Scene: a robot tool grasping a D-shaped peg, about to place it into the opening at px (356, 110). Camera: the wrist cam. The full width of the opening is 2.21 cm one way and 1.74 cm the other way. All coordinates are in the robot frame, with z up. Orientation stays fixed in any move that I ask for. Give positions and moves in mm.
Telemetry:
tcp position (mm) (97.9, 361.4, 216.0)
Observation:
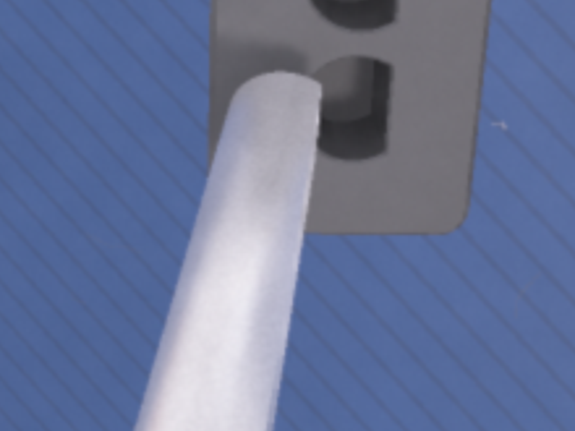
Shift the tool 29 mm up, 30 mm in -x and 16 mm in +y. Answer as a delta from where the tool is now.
(-30.0, 16.0, 29.0)
